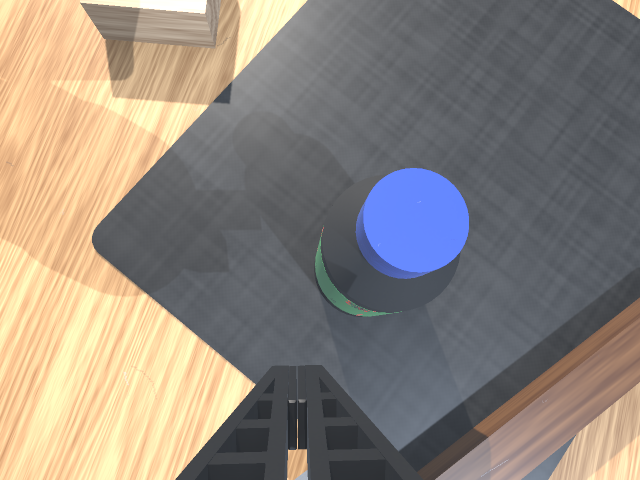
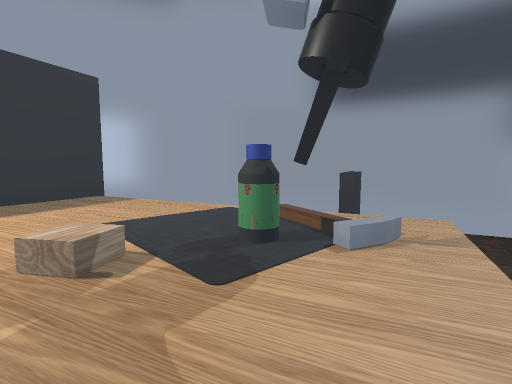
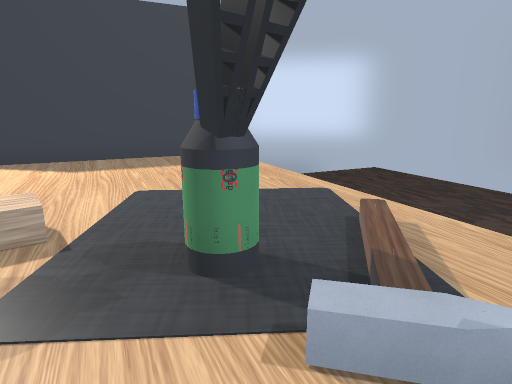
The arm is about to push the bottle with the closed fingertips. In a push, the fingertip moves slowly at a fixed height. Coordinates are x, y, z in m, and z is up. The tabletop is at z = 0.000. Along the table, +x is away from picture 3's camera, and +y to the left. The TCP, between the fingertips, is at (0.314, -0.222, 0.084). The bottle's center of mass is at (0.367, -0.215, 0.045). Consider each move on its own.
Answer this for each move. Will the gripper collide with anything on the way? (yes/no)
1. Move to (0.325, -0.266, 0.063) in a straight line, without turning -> no
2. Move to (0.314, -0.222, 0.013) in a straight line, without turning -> no
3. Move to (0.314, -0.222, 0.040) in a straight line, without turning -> no
